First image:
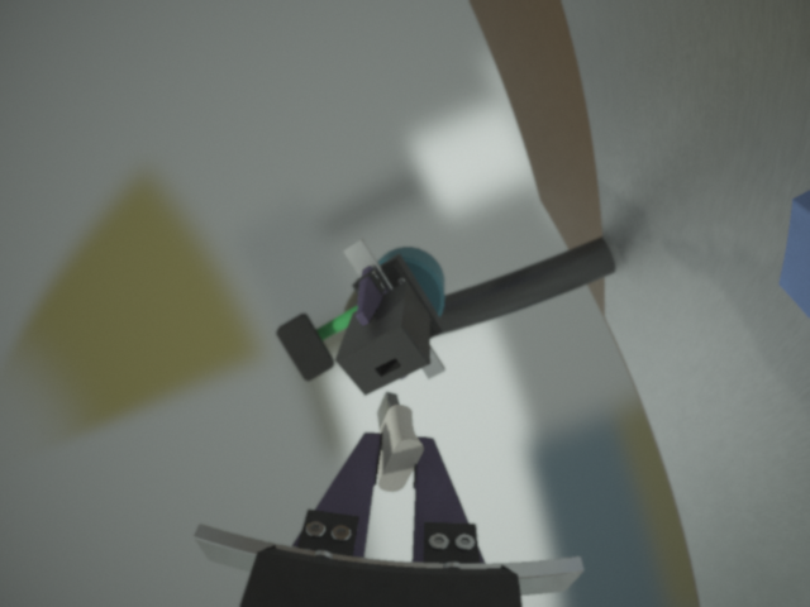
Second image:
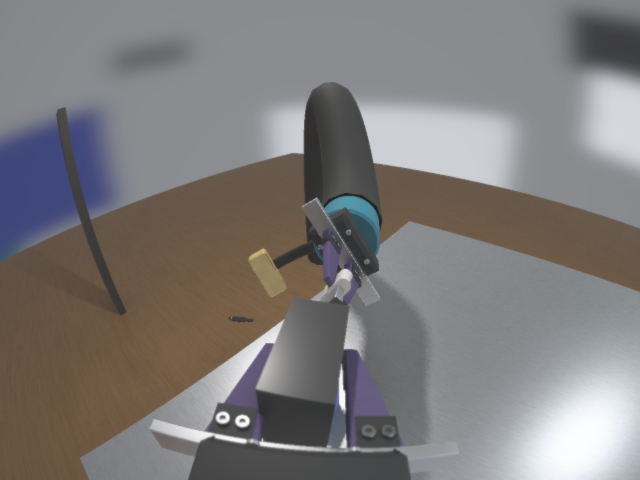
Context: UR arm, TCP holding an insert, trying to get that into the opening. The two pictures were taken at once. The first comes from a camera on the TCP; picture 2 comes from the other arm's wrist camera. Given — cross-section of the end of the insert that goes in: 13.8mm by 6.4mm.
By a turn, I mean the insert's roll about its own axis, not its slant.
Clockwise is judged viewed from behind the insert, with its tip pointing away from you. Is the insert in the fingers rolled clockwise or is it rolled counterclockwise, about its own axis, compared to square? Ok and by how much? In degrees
Clockwise, 17°
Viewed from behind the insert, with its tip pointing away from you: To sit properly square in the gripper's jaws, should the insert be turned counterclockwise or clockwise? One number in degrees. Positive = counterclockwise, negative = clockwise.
17
